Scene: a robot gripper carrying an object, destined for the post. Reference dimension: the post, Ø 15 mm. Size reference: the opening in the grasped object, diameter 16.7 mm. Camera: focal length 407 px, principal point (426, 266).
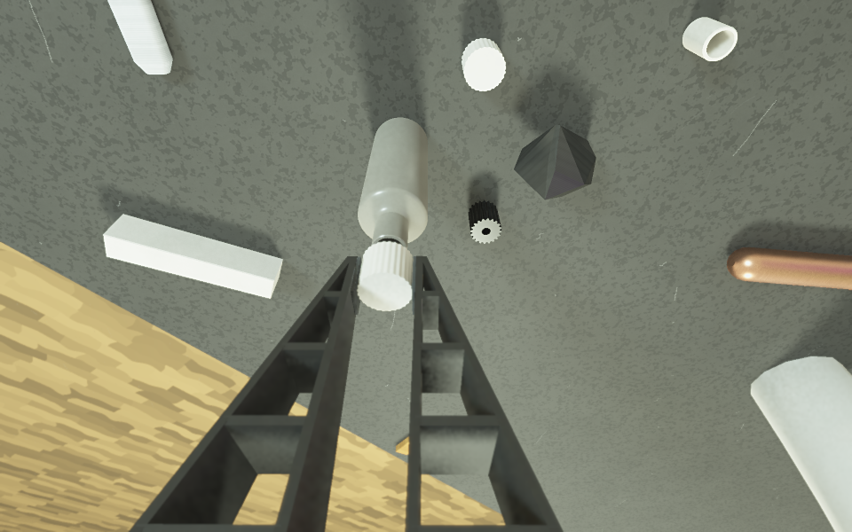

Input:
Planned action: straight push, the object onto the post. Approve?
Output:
Yes. It's lined up and straight, so push it straight on.
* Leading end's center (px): (388, 261)
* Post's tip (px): (389, 249)
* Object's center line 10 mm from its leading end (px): (386, 278)
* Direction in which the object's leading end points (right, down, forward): [0.00, -0.66, 0.75]
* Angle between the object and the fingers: 0 degrees
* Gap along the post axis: 7 mm
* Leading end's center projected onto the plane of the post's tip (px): (389, 250)
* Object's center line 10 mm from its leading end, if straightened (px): (386, 278)
